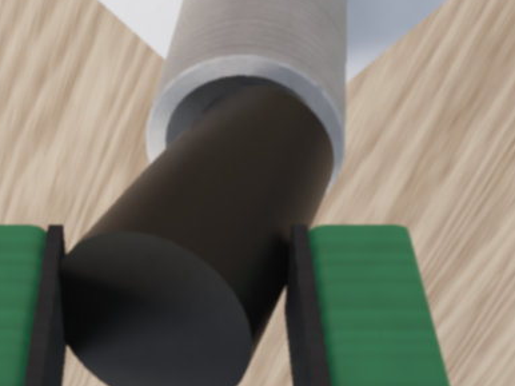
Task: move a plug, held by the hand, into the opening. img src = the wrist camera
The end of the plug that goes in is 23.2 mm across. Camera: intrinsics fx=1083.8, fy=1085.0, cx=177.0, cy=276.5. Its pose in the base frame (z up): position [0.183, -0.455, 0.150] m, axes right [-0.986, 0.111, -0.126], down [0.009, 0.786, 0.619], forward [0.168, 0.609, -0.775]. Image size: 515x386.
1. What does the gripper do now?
Tilt the plug's rear end 14.2° right and 2.1° away from the camera, pivoting on its leading end. Shift the plug 3 mm left and 4 mm away from the camera. Then slide it straight in.
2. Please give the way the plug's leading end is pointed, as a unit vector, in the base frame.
[-0.23, 0.08, -0.97]
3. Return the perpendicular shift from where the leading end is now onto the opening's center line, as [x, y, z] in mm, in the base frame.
[3.5, 3.1, 0.0]
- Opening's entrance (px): (244, 147)
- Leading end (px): (263, 153)
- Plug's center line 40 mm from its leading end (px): (158, 310)
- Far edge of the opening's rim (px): (236, 212)
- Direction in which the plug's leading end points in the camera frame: [0.36, -0.54, 0.76]
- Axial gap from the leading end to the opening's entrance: 7 mm
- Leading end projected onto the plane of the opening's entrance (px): (266, 128)
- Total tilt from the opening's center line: 14.4°
